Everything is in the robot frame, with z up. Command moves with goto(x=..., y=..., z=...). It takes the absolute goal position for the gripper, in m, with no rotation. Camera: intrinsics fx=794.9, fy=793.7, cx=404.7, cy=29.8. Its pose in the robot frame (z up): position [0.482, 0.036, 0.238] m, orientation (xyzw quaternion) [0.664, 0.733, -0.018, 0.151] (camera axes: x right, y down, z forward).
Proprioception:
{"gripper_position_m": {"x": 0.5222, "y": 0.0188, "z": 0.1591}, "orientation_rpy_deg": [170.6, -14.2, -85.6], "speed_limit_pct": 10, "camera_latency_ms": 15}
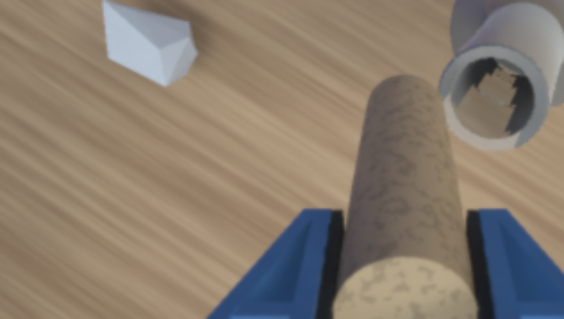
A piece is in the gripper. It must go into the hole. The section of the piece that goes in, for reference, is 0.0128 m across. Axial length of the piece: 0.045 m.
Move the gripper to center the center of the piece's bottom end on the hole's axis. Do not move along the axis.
goto(x=0.5224, y=0.0297, z=0.1591)
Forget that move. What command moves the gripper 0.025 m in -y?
goto(x=0.5222, y=-0.0062, z=0.1591)
